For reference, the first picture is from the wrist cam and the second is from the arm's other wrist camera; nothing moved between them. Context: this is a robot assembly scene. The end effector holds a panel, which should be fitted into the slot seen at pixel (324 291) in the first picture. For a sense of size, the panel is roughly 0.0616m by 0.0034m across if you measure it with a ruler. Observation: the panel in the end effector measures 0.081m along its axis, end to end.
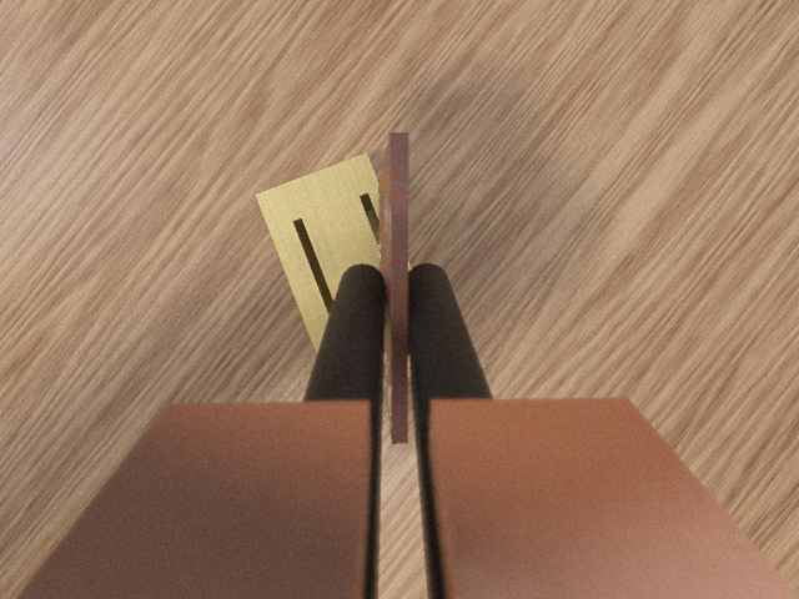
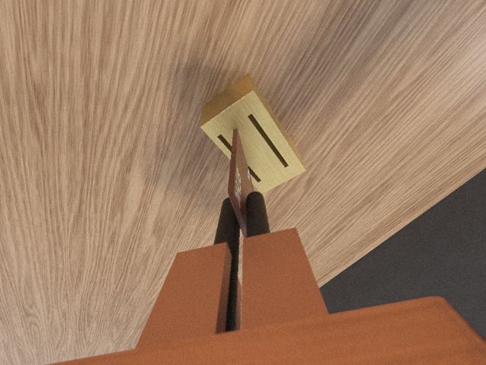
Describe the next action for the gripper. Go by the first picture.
Tilt the panel's back end 3 degrees to the left and 8 degrees toward the top of the picture, pivoting on its leading end. Turn it 20 degrees anticlockwise, as seen from its back end. Move the panel 23.9 mm to the left and 9.7 mm toward the bottom of the picture. Then guide it straight in.
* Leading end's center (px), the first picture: [383, 266]
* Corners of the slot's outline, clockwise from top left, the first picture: [292, 221], [301, 217], [356, 361], [347, 364]
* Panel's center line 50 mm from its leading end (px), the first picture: [390, 280]
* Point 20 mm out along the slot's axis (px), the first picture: [315, 290]
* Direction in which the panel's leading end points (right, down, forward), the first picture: [-0.07, -0.16, 0.98]
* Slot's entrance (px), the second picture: [269, 143]
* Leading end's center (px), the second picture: [244, 162]
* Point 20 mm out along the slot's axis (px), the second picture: [274, 157]
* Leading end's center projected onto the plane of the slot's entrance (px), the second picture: [244, 159]
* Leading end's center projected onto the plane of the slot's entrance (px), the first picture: [383, 267]
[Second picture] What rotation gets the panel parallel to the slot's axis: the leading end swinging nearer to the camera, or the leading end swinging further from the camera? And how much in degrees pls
Nearer, 8 degrees
